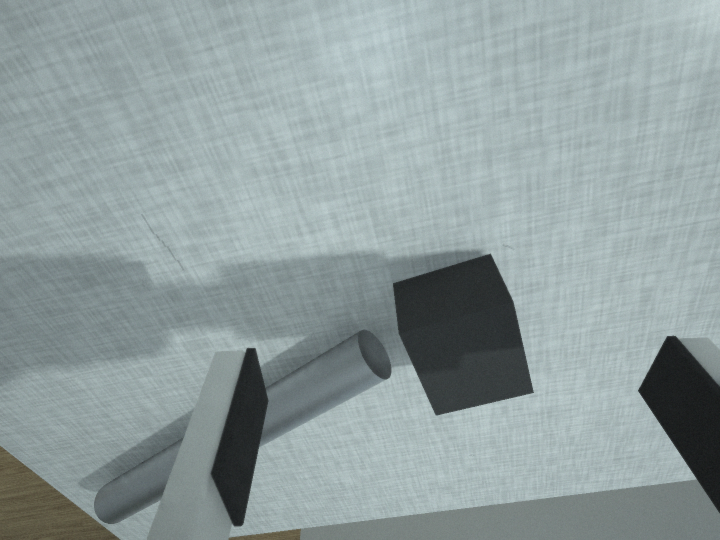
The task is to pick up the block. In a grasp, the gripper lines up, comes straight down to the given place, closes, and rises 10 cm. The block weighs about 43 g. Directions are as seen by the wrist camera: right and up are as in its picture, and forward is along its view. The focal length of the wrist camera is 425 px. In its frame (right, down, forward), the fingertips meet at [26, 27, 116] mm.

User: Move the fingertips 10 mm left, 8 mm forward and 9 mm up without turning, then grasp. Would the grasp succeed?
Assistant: No.

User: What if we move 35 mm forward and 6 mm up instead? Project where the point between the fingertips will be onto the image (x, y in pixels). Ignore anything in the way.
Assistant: [433, 330]

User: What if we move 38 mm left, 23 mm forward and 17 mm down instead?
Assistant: [324, 406]
